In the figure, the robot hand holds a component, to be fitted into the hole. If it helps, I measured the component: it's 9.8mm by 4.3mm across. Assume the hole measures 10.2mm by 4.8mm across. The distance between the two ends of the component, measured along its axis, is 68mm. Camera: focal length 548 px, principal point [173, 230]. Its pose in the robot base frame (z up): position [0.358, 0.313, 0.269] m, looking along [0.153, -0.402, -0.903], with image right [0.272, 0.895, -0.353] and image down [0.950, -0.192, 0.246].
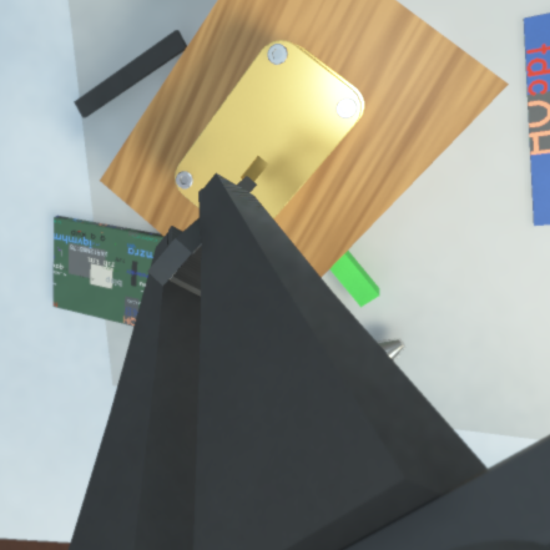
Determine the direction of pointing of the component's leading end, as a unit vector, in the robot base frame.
[-0.03, -0.02, -1.00]
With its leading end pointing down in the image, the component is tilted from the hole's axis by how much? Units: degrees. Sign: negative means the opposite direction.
-1
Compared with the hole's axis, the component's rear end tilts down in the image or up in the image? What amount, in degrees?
1 degree down
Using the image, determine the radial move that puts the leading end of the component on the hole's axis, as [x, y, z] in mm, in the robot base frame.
[-3.1, -0.7, 0.0]
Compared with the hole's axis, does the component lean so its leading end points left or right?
Left
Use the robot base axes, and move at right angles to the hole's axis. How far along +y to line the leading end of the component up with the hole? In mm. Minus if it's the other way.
-1
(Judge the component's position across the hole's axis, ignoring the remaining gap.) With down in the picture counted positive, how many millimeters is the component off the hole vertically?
3 mm
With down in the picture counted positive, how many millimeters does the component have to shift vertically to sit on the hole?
-3 mm
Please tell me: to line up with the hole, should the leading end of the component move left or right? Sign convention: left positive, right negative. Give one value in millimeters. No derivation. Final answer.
2
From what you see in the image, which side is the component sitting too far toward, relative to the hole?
The right
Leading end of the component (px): [242, 191]
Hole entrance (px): [254, 170]
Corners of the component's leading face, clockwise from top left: [246, 175], [257, 184], [237, 207], [227, 198]
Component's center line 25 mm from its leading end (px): [222, 210]
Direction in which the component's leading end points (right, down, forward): [0.33, -0.27, 0.91]
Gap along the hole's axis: 24 mm
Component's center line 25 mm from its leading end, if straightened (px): [219, 208]
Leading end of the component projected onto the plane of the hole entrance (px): [258, 179]
